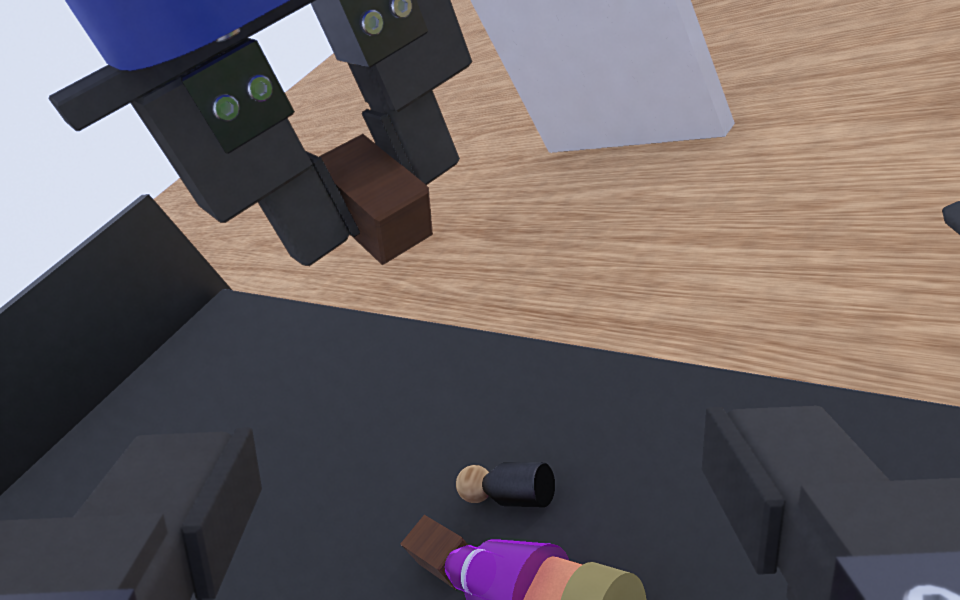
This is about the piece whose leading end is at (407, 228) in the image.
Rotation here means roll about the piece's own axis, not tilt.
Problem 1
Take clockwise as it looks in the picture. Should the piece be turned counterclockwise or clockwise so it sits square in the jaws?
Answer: counterclockwise
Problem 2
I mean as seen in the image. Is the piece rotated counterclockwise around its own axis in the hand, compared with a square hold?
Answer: no
